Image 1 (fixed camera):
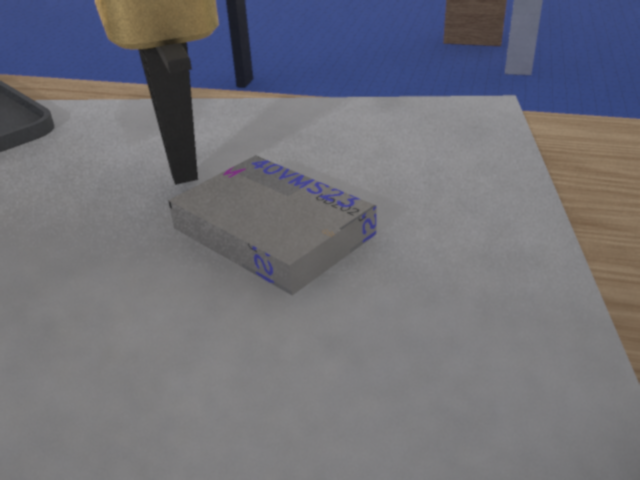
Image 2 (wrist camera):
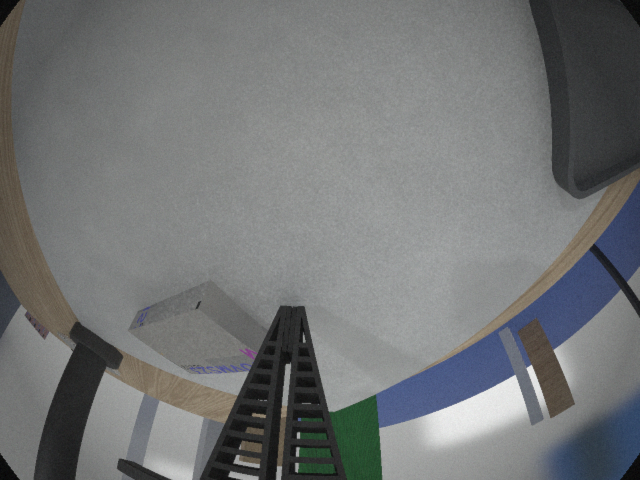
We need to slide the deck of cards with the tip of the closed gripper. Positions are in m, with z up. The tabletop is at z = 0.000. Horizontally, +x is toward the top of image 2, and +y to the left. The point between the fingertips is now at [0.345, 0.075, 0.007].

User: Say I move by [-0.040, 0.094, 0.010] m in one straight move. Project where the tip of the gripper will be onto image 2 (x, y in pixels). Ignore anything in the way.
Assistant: [166, 345]

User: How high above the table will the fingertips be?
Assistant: 0.017 m

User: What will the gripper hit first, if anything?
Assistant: The deck of cards

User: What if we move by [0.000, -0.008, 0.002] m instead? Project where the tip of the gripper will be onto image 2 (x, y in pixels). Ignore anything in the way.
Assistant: [309, 317]

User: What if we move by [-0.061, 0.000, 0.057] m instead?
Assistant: [296, 442]
